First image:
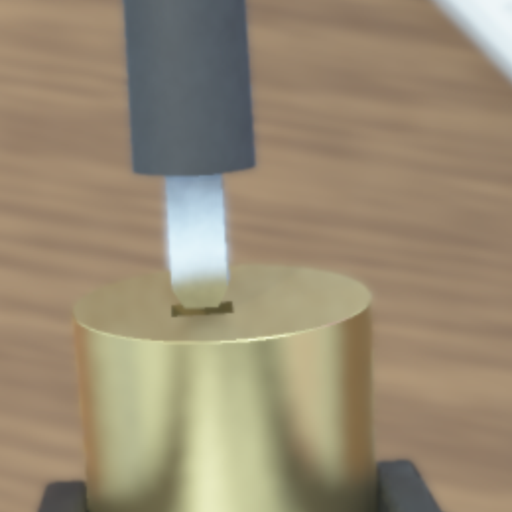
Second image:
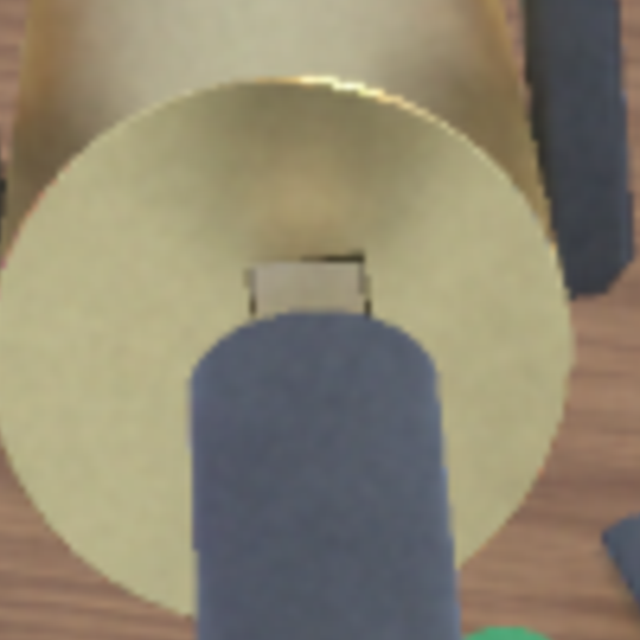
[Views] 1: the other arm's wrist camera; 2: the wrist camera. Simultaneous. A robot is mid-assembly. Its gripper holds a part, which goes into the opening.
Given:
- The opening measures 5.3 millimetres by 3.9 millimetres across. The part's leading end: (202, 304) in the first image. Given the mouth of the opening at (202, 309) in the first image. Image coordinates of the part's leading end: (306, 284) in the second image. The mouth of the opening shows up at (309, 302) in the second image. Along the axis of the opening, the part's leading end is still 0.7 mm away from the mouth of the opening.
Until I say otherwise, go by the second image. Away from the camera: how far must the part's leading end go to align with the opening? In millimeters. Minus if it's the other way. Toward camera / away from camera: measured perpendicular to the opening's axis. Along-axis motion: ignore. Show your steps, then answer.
The second image: tip at (306, 284), opening at (309, 302)
The first image: tip at (202, 304), opening at (202, 309)
Let g be the gap along the axis, d the offset away from the second image's camera, and s the offset to the right in the second image
s ≈ -0.1 mm
In the second image it looks -0.8 mm out along the axis: 0.36 g + 0.93 d = -0.8
In the first image it looks 0.4 mm out along the axis: 0.97 g + 0.26 d + 0.01 s = 0.4
Solving: g = 0.7 mm, d = -1.1 mm
=> 1.1
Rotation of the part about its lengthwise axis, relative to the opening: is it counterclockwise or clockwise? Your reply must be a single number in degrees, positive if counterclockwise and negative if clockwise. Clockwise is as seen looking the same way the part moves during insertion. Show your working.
Across its tip, its midline runs from (274, 285) to (338, 282)
Matched to the opening, that would run from (275, 288) to (338, 279)
So it's rolled about 5° clockwise
=> -5
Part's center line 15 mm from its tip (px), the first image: (191, 128)
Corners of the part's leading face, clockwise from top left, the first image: (186, 302), (219, 301), (218, 307), (184, 308)
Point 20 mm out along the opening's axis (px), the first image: (188, 74)
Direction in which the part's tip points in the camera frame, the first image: [0.05, 0.96, 0.29]
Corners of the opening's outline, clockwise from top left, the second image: (245, 268), (363, 252), (373, 335), (256, 350)
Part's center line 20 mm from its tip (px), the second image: (318, 469)
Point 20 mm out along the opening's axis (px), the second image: (321, 487)
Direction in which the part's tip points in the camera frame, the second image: [0.02, -0.55, 0.84]
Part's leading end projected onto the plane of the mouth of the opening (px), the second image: (306, 278)
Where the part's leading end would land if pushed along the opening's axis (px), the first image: (202, 312)
